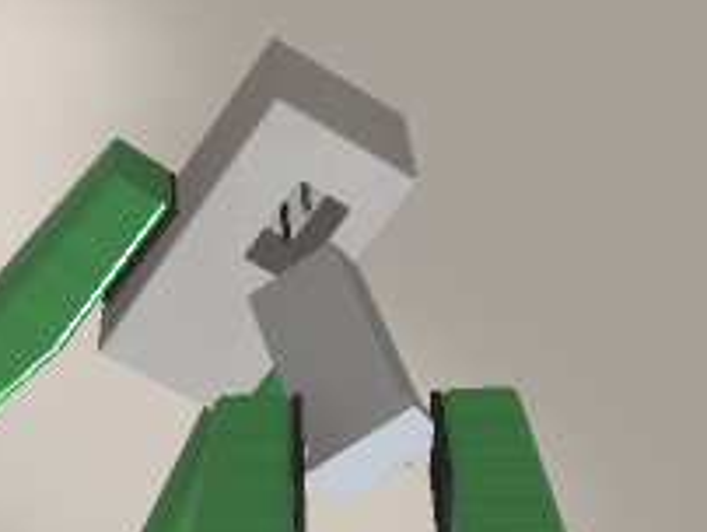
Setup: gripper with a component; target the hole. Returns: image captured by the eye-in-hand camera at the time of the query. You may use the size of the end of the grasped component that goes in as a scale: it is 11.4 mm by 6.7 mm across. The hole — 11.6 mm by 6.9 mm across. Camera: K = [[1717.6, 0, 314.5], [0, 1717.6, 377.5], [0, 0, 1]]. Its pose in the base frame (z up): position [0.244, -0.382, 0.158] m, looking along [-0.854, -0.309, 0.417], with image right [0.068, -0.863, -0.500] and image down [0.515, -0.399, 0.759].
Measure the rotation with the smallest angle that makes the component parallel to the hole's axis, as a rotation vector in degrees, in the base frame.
[-1, 5, 20]

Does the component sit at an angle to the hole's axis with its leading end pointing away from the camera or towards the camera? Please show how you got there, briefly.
Leading end at x=303, y=282
20 mm back along its center line: x=360, y=417
If it were straight, that would be at x=310, y=385
The difference has a component of 42.3 px away from the camera
At about 8.21 px/mm, that's 42.3 / 8.21 = 5.2 mm
Its tail end leans asin(5.2 / 20) = 15° that way, so its leading end points towards the camera
So: towards

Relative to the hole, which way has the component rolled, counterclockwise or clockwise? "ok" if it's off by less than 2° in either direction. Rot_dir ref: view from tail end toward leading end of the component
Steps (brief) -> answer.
Across its leading end, its midline runs from x=260, y=310 to x=346, y=254
Matched to the hole, that would run from x=274, y=318 to x=333, y=245
So it's rolled about 23° clockwise
So: clockwise

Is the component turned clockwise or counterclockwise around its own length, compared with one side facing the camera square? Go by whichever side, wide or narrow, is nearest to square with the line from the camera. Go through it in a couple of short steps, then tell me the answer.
Across its leading end, its midline runs from x=260, y=310 to x=346, y=254
Square to the camera, that would run from x=255, y=303 to x=351, y=261
So it's rolled about 15° counterclockwise
So: counterclockwise

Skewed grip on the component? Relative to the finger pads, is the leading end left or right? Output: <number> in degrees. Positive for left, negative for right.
16

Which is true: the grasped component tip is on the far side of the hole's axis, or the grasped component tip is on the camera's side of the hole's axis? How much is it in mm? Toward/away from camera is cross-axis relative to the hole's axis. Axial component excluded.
2.8 mm to the far side

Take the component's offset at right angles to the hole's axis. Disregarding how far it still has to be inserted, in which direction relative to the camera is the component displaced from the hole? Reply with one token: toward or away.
away

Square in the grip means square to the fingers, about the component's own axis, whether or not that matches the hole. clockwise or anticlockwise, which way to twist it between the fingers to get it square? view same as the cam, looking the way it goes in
clockwise

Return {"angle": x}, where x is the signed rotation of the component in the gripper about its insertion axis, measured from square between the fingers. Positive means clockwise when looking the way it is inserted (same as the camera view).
{"angle": -30}

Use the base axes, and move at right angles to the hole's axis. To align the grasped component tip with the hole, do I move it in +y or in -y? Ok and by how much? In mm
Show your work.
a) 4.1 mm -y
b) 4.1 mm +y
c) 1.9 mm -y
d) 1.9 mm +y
Move right ≈ -0.4 mm, along [0.03, -0.84, -0.55]
Move away from the camera ≈ -2.8 mm, along [-0.05, -0.55, 0.83]
y: -0.4 × -0.84 + -2.8 × -0.55 = 1.9 mm
So: d

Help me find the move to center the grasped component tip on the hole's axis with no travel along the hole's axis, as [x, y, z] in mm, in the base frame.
[0.1, 1.8, -2.1]

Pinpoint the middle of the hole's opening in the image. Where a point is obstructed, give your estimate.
x=296, y=233

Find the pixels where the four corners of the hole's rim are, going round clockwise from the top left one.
x=299, y=178, x=352, y=208, x=294, y=285, x=242, y=257

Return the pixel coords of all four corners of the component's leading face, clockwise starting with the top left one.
x=244, y=295, x=331, y=238, x=361, y=269, x=276, y=325

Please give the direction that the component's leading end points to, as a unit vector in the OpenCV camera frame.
[-0.29, -0.72, 0.63]

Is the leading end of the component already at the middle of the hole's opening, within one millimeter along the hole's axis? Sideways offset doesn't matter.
no

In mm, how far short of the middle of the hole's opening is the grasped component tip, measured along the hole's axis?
6.0 mm

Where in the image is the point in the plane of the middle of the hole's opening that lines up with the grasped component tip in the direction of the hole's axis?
x=301, y=254
